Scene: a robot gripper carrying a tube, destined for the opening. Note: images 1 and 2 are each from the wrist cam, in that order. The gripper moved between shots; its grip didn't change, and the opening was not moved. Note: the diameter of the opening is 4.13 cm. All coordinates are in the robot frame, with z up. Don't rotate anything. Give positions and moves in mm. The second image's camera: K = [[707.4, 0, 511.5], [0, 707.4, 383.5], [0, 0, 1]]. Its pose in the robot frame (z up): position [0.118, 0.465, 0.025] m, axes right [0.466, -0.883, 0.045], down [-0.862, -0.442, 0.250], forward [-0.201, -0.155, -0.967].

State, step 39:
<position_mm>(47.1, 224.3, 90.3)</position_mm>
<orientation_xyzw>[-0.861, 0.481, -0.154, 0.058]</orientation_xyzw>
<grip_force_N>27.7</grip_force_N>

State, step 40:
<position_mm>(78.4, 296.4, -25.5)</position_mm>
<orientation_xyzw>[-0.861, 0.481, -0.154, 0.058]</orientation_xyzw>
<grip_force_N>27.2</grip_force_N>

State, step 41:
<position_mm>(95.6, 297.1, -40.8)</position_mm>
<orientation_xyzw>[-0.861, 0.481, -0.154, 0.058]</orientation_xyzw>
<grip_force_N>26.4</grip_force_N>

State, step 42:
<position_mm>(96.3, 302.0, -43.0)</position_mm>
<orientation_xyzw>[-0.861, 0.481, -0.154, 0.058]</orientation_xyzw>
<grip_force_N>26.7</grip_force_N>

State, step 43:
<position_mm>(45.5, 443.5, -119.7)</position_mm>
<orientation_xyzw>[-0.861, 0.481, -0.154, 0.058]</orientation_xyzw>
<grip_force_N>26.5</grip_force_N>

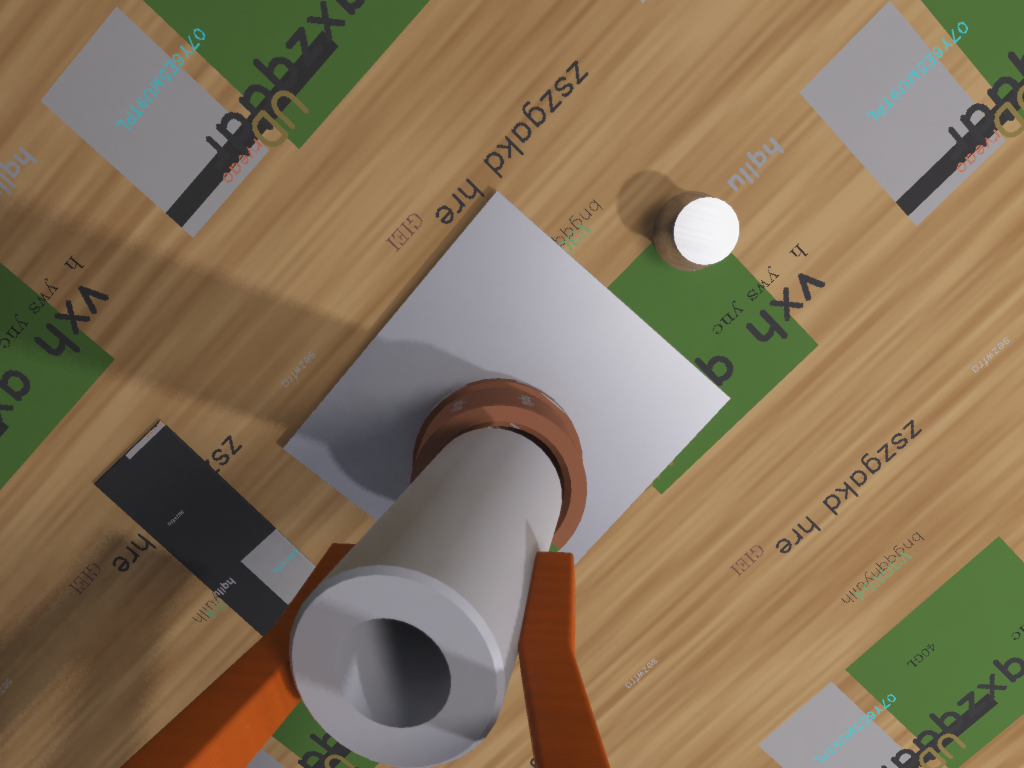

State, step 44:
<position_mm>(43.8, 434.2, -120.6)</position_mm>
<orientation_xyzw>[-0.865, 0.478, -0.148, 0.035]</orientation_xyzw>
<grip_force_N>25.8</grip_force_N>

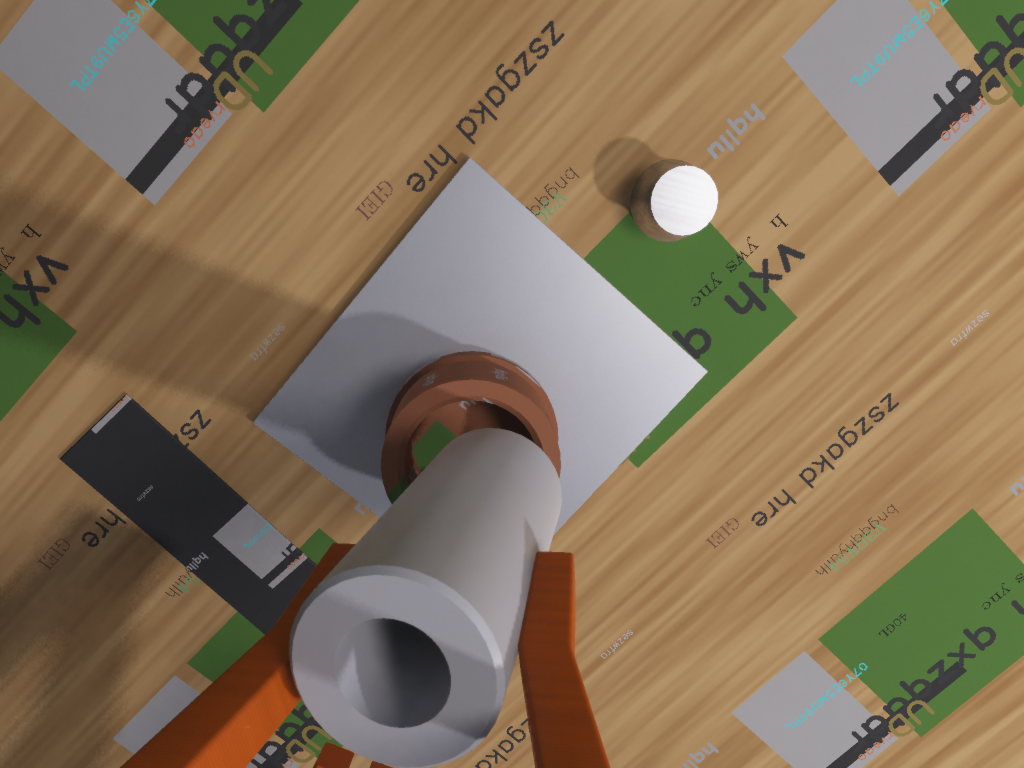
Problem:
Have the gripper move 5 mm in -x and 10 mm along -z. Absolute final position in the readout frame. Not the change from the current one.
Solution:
(38.8, 434.2, -130.6)
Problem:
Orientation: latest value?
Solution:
[-0.865, 0.478, -0.148, 0.035]
